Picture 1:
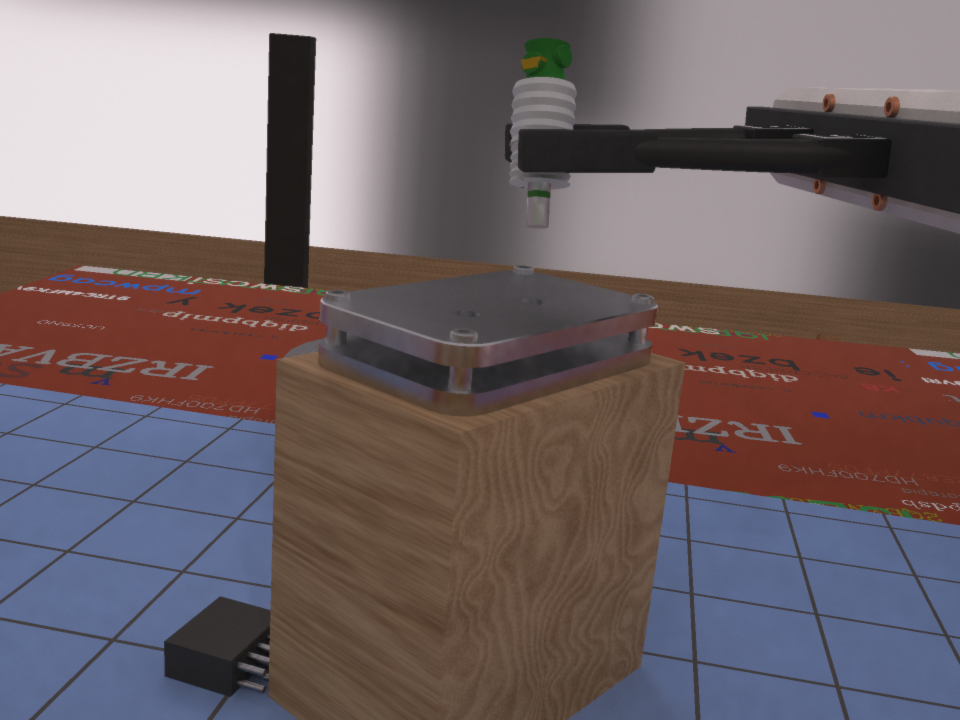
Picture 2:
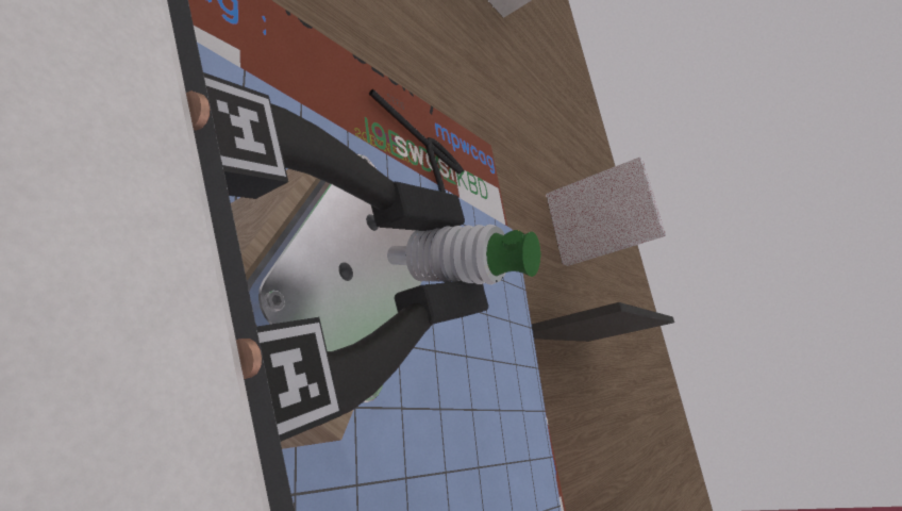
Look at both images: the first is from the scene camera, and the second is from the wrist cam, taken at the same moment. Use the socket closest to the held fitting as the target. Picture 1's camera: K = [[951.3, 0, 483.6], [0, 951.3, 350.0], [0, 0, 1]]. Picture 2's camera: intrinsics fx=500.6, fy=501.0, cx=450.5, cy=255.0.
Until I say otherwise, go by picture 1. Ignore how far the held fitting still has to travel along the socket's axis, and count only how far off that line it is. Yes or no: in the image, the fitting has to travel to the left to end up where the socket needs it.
No

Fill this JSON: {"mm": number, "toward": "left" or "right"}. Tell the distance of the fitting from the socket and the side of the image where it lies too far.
{"mm": 1.3, "toward": "left"}

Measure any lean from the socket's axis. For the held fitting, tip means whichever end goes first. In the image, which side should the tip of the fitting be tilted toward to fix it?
Left

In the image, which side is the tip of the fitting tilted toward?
Right

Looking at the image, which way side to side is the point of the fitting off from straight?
Right

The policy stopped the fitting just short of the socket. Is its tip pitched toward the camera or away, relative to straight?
Its tip is pitched toward the camera.
